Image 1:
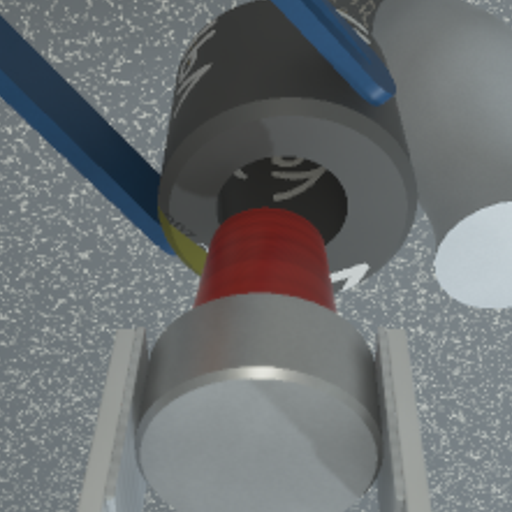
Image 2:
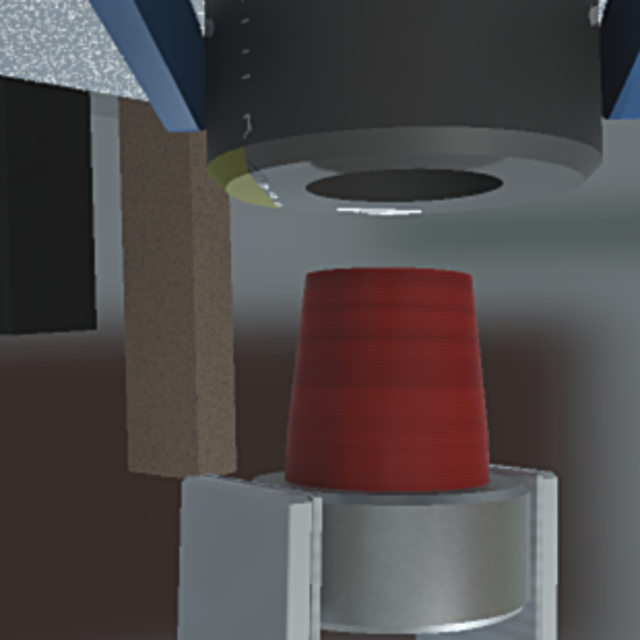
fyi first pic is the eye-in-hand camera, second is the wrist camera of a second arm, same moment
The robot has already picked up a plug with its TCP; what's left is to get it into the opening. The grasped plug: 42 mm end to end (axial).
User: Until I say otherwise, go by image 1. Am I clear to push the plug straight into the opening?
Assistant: Not yet. Swing the plug's rear end 2 degrees to the right, pivoting on its tip. Move the plug 0.30 cm to the right. Then guide it straight in.
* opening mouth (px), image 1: (282, 209)
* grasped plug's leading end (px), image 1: (267, 253)
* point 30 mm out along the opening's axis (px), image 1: (286, 329)
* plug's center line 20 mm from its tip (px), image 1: (263, 339)
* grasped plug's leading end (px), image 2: (388, 276)
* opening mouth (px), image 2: (404, 187)
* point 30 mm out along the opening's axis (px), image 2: (409, 412)
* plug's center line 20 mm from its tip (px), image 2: (387, 429)
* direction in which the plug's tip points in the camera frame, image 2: [0.01, -1.00, 0.07]
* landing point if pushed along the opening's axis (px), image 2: (386, 185)
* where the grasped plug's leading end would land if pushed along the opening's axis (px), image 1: (267, 209)
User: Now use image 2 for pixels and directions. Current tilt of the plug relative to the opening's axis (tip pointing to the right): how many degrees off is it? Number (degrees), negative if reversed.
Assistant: 2
